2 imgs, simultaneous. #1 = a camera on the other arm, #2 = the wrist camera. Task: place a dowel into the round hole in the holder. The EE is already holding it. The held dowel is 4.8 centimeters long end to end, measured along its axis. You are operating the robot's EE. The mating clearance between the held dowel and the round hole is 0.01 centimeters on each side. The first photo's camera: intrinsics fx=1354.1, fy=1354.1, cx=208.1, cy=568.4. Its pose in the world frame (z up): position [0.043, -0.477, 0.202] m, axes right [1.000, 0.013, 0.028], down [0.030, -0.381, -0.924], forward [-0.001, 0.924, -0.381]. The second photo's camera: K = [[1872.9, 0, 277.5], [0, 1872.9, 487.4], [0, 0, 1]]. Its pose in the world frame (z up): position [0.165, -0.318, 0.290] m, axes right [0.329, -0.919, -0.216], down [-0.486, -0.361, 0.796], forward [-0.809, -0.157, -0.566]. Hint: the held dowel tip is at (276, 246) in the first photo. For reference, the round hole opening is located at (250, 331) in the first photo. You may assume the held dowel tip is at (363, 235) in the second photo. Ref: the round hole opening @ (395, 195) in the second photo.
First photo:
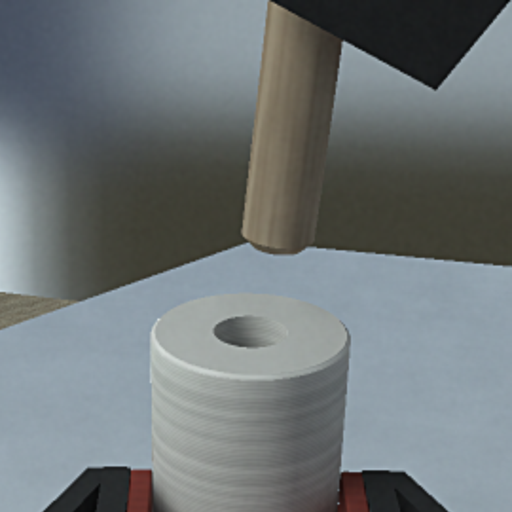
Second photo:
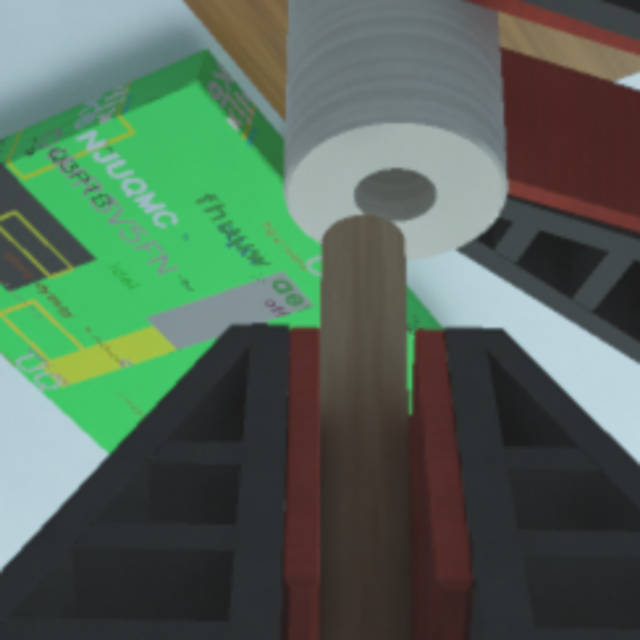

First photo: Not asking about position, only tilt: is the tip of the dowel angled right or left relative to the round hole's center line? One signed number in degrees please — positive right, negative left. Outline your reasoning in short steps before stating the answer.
Tip at (276, 246)
10 mm back along its center line: (289, 144)
If it were straight, that would be at (281, 144)
The difference has a component of 8.7 px right
At about 10.6 px/mm, that's 8.7 / 10.6 = 0.8 mm
Its rear end leans asin(0.8 / 10) = 5° that way, so its tip points left
So: -5
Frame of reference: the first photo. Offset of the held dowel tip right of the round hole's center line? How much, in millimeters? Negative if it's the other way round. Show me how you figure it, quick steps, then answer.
Tip at (276, 246), round hole at (250, 331)
Gap along the axis ≈ 7.3 mm
Pushed straight in, it lands at (273, 315)
Its miss has a component of 22.4 px right
Scale that way ≈ 9.97 px/mm
Offset = 22.4 / 9.97 = 2.2 mm
So: +2.2
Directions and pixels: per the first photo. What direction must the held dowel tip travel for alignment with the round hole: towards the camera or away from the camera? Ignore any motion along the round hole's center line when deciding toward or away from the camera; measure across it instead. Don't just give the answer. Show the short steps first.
The first photo: tip at (276, 246), round hole at (250, 331)
The second photo: tip at (363, 235), round hole at (395, 195)
Let g be the gap along the axis, d the offset away from the first photo's camera, and s the offset to the right in the first photo
s ≈ 2.2 mm
In the first photo it looks 8.3 mm out along the axis: 0.91 g + 0.42 d = 8.3
In the second photo it looks -2.8 mm across the axis (right is positive): -0.91 d + 0.41 s = -2.8
Solving: g = 7.2 mm, d = 4.1 mm
So: towards
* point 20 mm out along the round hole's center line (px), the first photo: (257, 128)
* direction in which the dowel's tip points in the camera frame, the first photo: [-0.10, 0.84, 0.54]
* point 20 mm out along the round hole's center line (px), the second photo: (397, 382)
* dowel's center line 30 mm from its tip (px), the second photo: (363, 524)
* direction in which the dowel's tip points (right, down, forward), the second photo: [0.03, -0.81, 0.59]
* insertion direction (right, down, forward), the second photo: [0.02, -0.86, 0.51]
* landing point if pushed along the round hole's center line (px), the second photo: (363, 168)
